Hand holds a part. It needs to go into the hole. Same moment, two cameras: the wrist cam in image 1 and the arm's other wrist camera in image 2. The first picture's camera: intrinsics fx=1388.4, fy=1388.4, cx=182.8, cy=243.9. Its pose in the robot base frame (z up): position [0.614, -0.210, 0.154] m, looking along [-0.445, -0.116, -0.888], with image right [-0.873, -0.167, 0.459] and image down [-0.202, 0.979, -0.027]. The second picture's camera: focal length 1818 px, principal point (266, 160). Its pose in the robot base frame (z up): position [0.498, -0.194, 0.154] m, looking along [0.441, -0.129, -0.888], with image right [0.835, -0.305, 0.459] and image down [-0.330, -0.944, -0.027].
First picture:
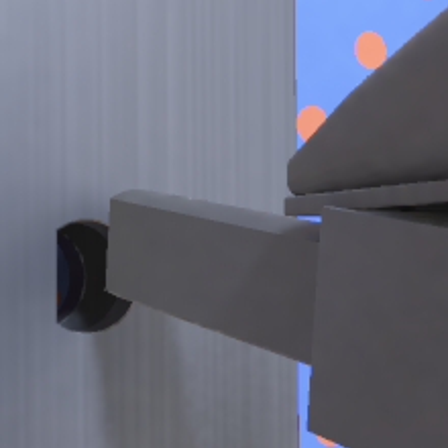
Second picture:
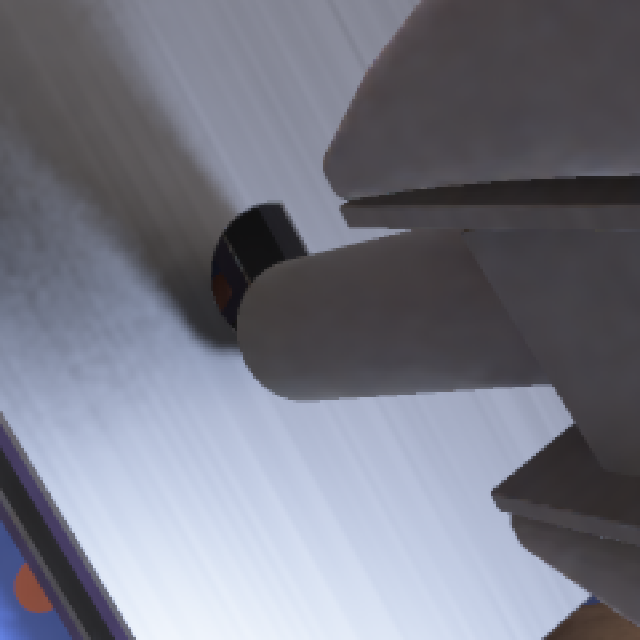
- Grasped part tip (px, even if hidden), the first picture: (133, 243)
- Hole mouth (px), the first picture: (88, 276)
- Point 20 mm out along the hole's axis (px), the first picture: (178, 275)
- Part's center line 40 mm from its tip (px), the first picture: (365, 306)
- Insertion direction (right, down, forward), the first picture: [-0.46, 0.03, 0.89]
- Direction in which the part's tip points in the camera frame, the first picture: [-0.46, -0.12, 0.88]
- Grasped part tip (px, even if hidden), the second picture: (298, 330)
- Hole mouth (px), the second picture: (276, 274)
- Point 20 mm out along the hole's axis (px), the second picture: (408, 282)
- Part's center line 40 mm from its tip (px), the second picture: (582, 286)
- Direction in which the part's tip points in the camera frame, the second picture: [-0.39, 0.15, 0.91]
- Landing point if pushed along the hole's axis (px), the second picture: (269, 327)
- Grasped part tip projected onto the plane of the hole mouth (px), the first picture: (112, 244)

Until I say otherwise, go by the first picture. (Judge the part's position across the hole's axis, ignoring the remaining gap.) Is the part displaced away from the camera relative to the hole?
Yes

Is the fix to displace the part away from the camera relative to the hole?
No

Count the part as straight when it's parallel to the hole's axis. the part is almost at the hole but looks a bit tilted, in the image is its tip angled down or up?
its tip is angled up.

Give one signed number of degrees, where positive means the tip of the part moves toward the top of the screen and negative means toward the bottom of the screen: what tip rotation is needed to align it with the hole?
-8

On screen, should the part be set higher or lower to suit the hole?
lower

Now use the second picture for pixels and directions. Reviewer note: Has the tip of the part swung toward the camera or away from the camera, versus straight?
The tip has swung 5° away from the camera.
